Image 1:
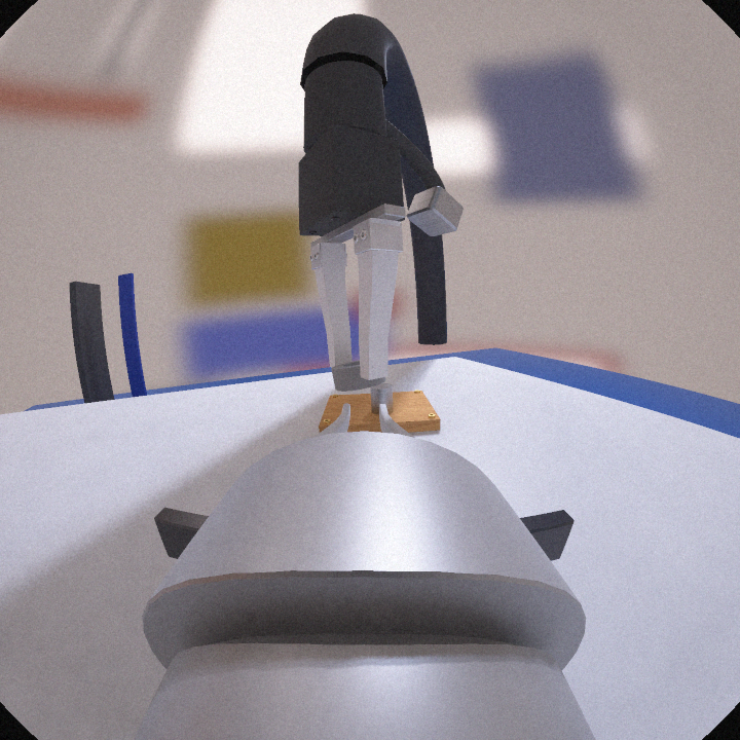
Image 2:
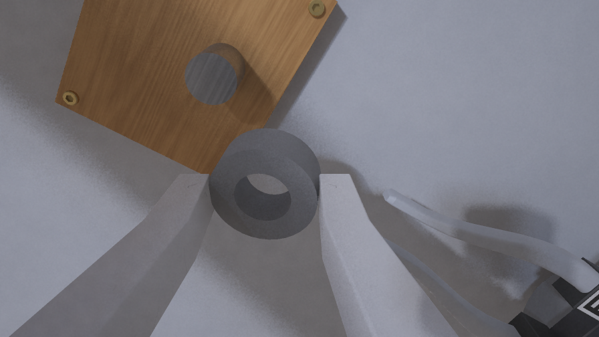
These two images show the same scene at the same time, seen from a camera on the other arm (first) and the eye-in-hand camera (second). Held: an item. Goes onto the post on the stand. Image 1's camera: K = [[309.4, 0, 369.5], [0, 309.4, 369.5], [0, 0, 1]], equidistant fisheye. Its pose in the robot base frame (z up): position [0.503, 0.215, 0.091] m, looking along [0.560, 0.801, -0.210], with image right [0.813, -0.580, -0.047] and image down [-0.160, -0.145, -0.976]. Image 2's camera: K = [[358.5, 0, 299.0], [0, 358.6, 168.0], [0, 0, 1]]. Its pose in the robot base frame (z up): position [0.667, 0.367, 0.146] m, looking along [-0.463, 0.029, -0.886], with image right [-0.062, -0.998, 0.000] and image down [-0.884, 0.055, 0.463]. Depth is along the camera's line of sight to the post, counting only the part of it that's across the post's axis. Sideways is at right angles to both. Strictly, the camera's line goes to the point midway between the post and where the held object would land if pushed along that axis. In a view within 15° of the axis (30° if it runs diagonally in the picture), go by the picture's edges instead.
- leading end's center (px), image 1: [360, 384]
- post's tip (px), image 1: [381, 386]
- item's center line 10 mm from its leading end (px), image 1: [357, 369]
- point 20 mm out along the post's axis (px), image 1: [380, 360]
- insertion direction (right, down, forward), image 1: [0.05, 0.98, 0.21]
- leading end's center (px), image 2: [271, 173]
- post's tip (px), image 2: [210, 79]
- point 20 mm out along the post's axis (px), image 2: [195, 97]
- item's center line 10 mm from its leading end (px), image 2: [265, 190]
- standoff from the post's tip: 10.3 mm
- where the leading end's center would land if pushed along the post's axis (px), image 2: [273, 159]
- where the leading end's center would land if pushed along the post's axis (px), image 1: [361, 399]
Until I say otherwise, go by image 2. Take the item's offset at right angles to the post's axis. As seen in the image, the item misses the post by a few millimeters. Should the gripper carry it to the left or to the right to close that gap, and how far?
To the left, 29.5 mm
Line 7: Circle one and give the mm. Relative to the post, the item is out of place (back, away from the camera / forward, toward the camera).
Back, away from the camera, 18.6 mm
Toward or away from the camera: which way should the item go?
Toward the camera
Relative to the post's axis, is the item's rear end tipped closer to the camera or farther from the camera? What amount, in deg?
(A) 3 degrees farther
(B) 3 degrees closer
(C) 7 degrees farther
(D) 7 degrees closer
C
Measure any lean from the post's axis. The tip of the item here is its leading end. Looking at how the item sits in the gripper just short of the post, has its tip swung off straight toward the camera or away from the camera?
Its tip has swung 7° toward the camera.
